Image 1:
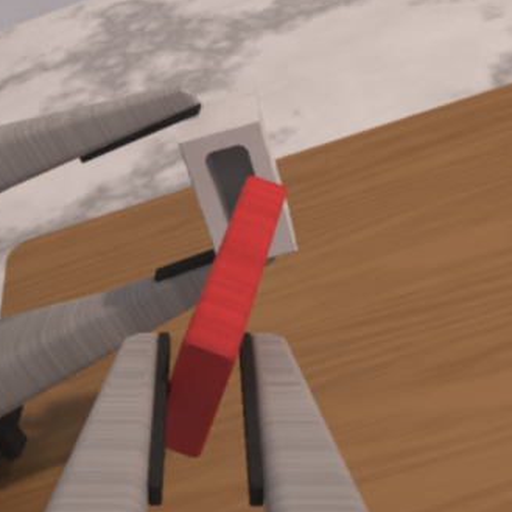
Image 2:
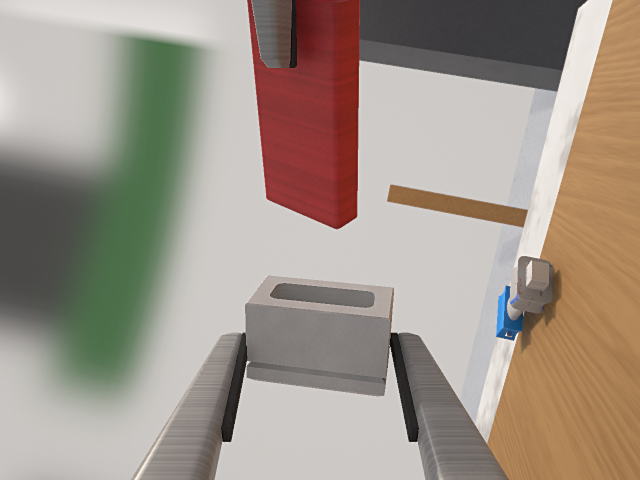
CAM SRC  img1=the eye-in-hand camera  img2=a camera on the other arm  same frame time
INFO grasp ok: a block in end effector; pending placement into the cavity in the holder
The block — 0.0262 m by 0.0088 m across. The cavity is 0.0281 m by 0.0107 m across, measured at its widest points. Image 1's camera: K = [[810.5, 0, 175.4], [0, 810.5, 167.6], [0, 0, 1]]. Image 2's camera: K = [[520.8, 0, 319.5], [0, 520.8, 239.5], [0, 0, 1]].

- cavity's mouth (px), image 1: (239, 198)
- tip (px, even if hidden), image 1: (252, 227)
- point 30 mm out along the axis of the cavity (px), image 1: (246, 265)
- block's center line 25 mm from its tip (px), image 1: (227, 299)
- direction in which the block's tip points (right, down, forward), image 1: [0.27, -0.48, 0.83]
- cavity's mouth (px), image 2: (323, 294)
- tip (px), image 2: (310, 208)
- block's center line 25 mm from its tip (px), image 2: (306, 117)
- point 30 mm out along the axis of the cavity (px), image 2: (326, 186)
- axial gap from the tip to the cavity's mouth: 23.2 mm
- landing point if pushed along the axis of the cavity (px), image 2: (308, 289)
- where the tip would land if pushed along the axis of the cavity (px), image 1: (246, 179)

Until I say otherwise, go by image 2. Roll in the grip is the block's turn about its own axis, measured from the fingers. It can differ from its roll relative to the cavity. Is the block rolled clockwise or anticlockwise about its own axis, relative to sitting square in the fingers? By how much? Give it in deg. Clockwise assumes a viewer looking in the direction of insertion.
14° clockwise

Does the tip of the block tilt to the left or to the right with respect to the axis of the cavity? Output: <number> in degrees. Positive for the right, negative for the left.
3

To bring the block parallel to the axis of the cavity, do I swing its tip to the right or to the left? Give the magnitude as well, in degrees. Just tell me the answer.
3° left

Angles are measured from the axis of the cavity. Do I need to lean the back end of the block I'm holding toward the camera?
No.

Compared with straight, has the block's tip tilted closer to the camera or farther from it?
Farther from the camera.

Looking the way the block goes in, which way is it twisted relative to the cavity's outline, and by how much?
Clockwise, 31°

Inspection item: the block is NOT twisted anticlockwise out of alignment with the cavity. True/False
True

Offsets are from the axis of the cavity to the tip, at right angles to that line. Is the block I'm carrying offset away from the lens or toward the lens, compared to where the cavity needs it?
It's offset away from the lens.
